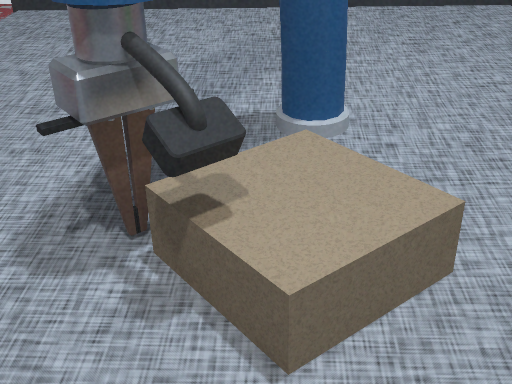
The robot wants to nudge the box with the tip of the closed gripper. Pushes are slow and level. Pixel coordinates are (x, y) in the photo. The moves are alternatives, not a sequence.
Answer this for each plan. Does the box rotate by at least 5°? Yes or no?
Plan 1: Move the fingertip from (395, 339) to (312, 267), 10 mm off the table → No
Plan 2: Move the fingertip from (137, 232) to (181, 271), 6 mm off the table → Yes
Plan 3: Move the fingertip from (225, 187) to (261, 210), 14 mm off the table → No
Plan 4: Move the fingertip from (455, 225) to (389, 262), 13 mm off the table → Yes
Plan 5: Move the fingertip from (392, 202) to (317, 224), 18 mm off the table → Yes
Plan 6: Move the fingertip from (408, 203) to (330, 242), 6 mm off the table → No
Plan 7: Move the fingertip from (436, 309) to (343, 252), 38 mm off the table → No
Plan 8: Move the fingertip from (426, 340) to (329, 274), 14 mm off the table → No
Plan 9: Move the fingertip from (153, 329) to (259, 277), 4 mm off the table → No
